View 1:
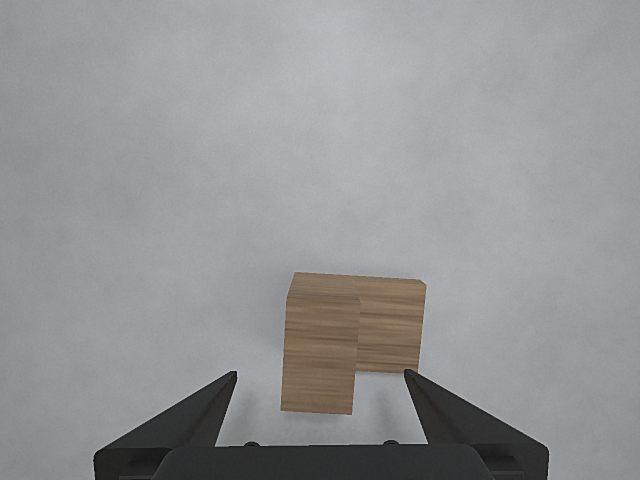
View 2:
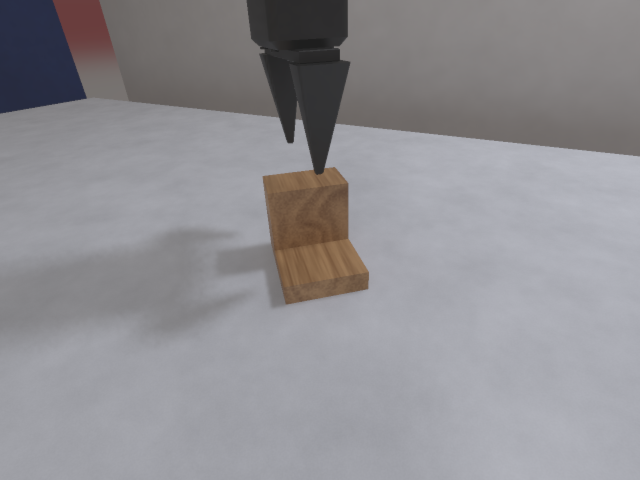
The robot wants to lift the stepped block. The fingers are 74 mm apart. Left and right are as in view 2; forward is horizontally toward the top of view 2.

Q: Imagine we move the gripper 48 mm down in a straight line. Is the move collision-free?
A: Yes
